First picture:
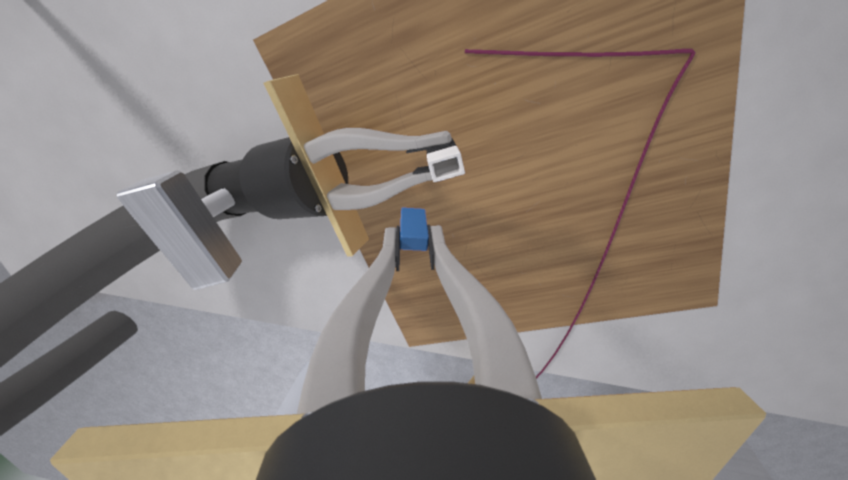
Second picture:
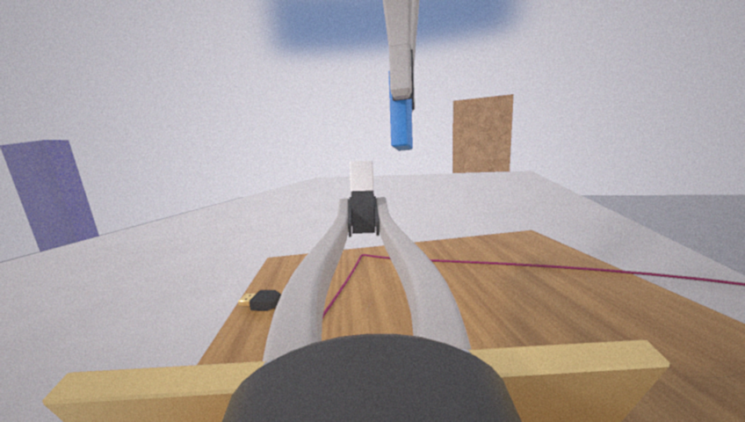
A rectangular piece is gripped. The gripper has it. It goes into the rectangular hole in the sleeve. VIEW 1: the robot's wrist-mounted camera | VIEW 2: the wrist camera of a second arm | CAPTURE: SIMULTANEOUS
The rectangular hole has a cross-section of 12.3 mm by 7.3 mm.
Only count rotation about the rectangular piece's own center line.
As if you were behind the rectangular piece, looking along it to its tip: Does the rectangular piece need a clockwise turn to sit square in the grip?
no
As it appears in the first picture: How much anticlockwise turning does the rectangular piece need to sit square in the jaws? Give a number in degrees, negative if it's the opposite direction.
7
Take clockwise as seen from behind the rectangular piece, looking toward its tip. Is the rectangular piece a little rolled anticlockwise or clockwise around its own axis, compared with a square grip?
clockwise
